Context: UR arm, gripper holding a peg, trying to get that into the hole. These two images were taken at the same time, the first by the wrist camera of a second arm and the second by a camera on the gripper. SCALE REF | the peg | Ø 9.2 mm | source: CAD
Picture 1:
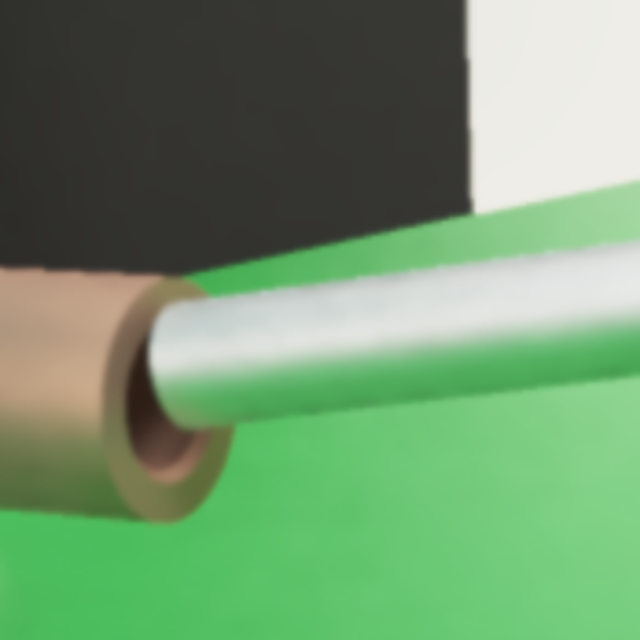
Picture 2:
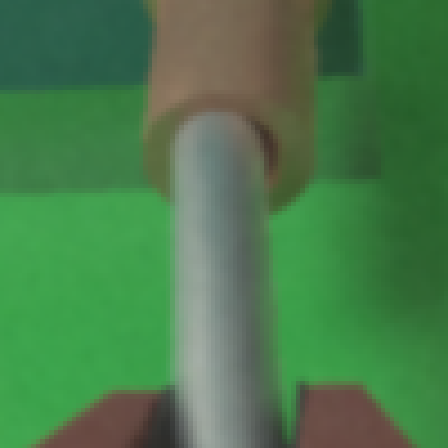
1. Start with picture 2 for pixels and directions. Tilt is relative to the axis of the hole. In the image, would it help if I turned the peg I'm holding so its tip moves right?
Yes
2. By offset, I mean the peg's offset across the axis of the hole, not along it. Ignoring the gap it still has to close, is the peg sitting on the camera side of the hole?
Yes
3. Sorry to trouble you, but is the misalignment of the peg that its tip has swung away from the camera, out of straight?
Yes
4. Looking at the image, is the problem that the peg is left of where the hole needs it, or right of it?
It's left of it.
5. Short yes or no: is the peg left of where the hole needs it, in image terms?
Yes
